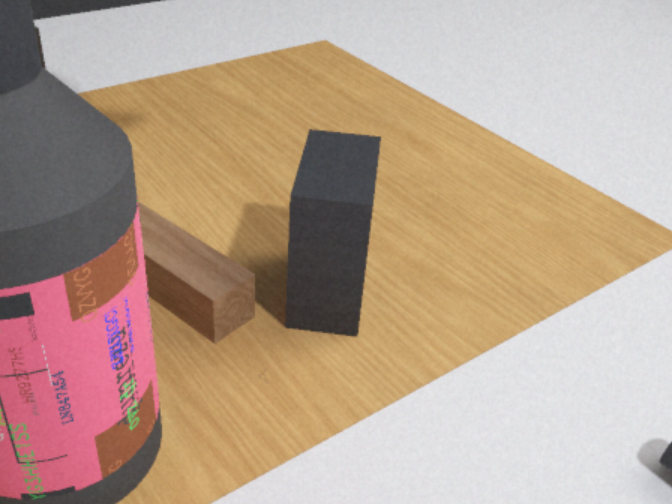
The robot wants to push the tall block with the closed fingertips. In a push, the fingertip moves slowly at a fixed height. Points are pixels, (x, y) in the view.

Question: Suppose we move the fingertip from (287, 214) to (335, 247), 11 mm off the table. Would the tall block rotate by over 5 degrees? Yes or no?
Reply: Yes
